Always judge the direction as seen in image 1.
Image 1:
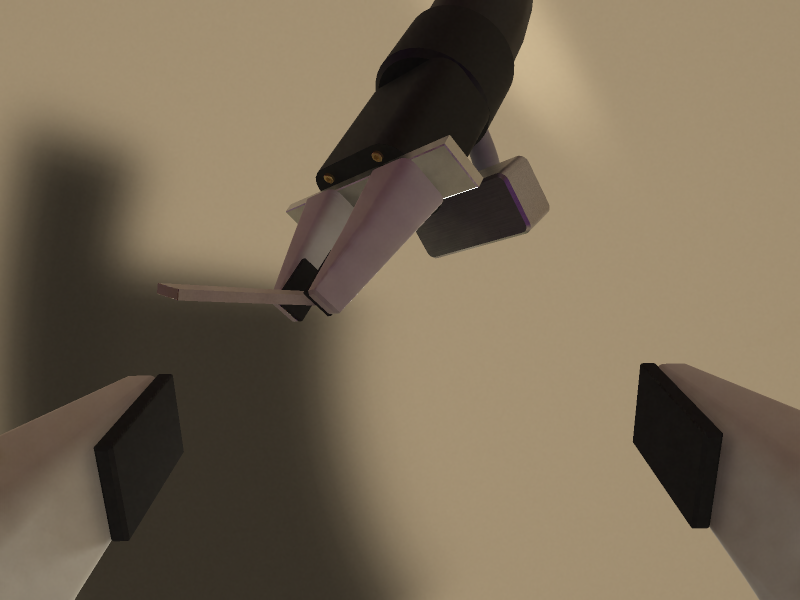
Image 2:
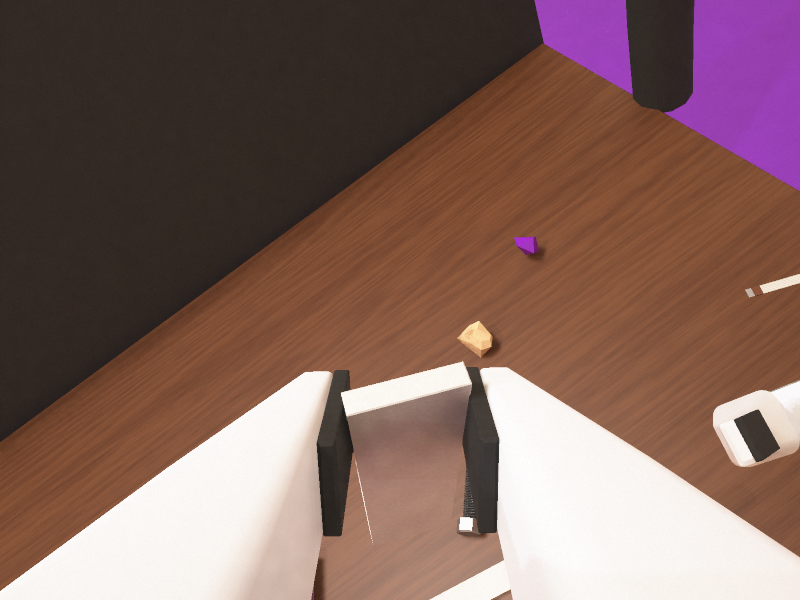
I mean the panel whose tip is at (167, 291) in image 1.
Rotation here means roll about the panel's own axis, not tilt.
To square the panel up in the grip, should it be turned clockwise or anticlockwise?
Anticlockwise
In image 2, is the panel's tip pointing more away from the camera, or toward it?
Away
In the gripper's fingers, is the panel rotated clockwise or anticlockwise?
Clockwise
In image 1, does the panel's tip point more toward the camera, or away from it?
Toward
